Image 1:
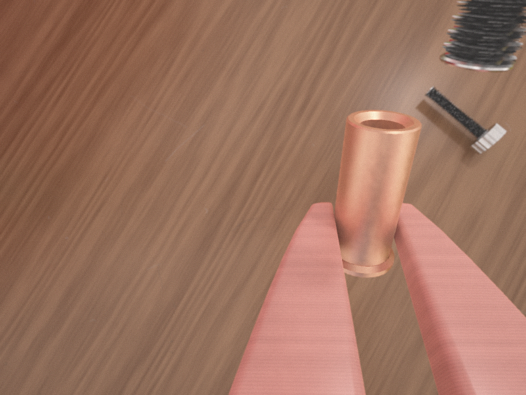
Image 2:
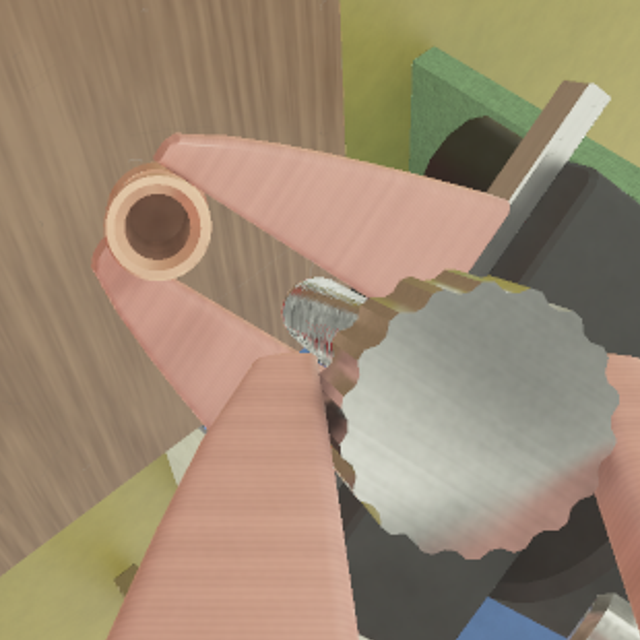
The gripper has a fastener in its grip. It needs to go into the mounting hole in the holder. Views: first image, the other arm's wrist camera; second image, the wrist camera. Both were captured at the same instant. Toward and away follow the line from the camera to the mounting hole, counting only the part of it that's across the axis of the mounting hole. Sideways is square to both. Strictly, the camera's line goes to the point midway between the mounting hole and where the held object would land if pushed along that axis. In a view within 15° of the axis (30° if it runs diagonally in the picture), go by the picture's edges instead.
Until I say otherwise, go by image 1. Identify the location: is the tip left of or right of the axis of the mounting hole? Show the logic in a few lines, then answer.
Tip at [474, 64], mounting hole at [383, 119]
Gap along the axis ≈ 16.1 mm
Pushed straight in, it lands at [443, 164]
Its miss has a component of 67.3 px right
Scale that way ≈ 5.3 px/mm
Offset = 67.3 / 5.3 = 12.7 mm
Final answer: right
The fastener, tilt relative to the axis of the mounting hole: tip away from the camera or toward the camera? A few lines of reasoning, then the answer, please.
If it were straight, the fastener would be seen about 82° from end-on
It's seen about 80° from end-on
Its back end leans 82 - 80 = 2° toward the camera, so its tip points away from the camera
Final answer: away
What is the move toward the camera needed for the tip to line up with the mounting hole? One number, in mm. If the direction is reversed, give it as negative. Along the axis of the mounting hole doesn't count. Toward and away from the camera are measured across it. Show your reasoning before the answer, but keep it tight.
Tip at [474, 64], mounting hole at [383, 119]
Gap along the axis ≈ 16.1 mm
Pushed straight in, it lands at [443, 164]
Its miss has a component of 35.5 px toward the camera
Scale that way ≈ 1.66 px/mm
Offset = 35.5 / 1.66 = 21.4 mm
Final answer: -21.4
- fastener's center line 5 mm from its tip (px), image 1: [488, 25]
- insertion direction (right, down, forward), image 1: [0.00, 0.86, 0.51]
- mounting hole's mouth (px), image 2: [157, 227]
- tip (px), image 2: [314, 310]
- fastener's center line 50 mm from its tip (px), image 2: [432, 391]
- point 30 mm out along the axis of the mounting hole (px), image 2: [157, 243]
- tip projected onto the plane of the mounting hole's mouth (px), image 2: [299, 295]
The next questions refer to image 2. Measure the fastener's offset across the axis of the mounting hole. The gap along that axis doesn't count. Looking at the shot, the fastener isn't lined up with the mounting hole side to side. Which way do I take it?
Left
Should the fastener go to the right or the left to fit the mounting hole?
It should go to the left.
